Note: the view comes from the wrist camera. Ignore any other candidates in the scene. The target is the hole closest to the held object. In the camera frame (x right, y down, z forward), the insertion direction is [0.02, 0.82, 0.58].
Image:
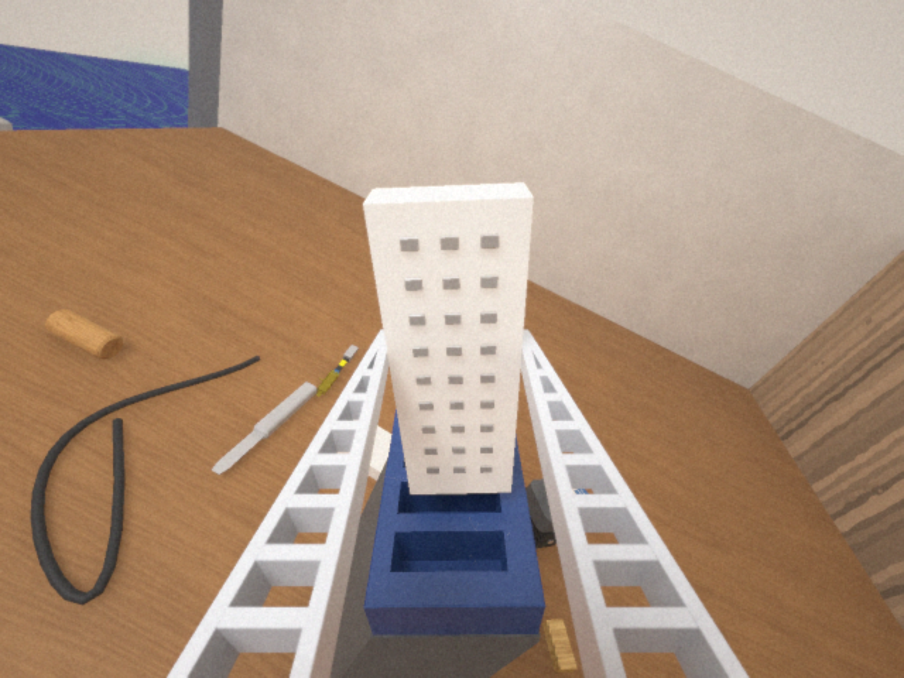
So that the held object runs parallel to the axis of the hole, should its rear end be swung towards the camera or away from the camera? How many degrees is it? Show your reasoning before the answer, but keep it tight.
Tip at (460, 481)
50 mm back along its center line: (456, 398)
If it were straight, that would be at (459, 399)
The difference has a component of 1.6 px away from the camera
At about 1.88 px/mm, that's 1.6 / 1.88 = 0.9 mm
Its rear end leans asin(0.9 / 50) = 1° that way, so its tip points towards the camera
Answer: 1 deg towards
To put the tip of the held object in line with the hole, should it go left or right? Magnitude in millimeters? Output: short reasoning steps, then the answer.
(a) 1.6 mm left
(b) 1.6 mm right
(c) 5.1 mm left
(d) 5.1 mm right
Tip at (460, 481), hole at (449, 496)
Gap along the axis ≈ 11.8 mm
Pushed straight in, it lands at (460, 496)
Its miss has a component of 11.0 px right
Scale that way ≈ 2.16 px/mm
Offset = 11.0 / 2.16 = 5.1 mm
Answer: c
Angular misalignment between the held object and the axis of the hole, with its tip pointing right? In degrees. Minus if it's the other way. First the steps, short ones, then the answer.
Tip at (460, 481)
50 mm back along its center line: (456, 398)
If it were straight, that would be at (459, 399)
The difference has a component of 3.0 px left
At about 2.68 px/mm, that's 3.0 / 2.68 = 1.1 mm
Its rear end leans asin(1.1 / 50) = 1° that way, so its tip points right
Answer: 1
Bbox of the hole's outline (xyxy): [397, 480, 501, 513]
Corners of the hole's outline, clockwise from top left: (401, 481), (498, 480), (501, 512), (397, 513)
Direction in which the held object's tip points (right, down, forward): [0.04, 0.83, 0.56]
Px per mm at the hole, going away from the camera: 2.0
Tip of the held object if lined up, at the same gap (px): (448, 481)
